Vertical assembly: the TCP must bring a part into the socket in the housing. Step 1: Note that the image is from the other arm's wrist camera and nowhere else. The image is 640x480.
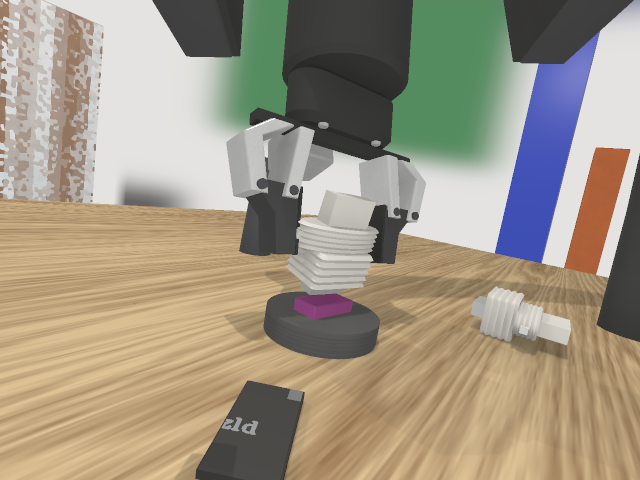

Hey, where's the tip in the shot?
[320, 290]
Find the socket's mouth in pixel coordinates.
[324, 299]
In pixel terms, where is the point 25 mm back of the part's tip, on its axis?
[335, 246]
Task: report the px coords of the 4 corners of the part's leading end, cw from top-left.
[300, 287], [330, 285], [339, 293], [310, 295]
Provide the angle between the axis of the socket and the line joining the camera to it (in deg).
73
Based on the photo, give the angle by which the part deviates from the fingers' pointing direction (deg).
24
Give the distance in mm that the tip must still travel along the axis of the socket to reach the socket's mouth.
2.5 mm
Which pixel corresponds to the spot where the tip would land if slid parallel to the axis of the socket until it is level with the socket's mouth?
[319, 294]
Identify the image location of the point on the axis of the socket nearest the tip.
[325, 294]
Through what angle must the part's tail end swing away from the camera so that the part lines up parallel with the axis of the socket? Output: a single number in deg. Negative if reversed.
7
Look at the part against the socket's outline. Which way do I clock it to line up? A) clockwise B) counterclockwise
B
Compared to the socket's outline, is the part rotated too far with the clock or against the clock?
with
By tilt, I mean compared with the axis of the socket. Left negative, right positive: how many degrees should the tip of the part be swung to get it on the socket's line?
9°
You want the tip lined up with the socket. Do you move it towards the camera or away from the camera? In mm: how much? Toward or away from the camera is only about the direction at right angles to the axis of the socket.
6.5 mm towards
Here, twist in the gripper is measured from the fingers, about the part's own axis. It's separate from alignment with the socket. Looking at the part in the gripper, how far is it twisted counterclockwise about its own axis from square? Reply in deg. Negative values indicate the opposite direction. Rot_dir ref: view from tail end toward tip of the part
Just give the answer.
8
